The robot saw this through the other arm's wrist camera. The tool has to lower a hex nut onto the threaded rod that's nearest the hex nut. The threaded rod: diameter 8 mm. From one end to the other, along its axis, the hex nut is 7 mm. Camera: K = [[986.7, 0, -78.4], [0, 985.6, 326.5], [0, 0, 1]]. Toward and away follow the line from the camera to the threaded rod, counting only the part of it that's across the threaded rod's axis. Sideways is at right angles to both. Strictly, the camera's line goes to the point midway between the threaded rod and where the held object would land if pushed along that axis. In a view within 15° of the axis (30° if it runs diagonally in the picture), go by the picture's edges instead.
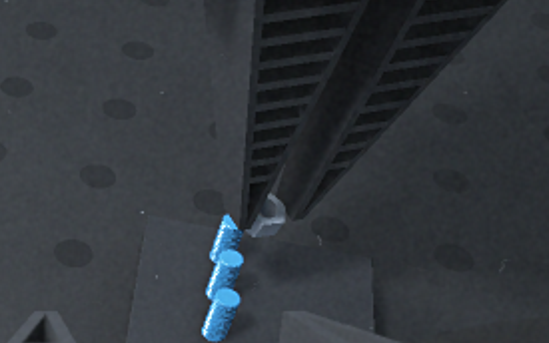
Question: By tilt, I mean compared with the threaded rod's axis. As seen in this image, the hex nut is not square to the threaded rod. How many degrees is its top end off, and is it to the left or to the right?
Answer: 10 degrees, to the right
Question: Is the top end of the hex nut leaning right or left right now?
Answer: Right
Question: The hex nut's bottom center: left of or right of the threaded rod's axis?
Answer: Right
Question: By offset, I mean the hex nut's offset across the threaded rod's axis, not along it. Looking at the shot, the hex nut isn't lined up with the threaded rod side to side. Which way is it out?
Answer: Right
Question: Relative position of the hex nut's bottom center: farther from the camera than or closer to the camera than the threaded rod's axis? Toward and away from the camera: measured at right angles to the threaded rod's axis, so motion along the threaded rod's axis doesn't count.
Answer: Farther
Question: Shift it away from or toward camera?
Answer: Toward
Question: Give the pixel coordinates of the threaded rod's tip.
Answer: (231, 257)
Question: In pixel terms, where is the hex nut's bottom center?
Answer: (255, 220)
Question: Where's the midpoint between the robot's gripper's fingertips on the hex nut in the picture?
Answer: (263, 212)
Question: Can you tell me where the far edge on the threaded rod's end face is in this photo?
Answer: (234, 250)
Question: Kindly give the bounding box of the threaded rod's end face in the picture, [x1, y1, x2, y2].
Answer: [219, 249, 243, 266]
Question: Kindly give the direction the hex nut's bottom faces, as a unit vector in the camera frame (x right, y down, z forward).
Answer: [-0.16, 0.53, 0.83]
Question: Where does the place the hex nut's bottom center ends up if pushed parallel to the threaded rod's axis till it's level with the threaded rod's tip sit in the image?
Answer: (241, 254)
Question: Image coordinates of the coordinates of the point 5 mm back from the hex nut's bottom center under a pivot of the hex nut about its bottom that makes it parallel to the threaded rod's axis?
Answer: (259, 209)
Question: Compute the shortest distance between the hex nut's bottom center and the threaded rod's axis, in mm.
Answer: 3.9 mm
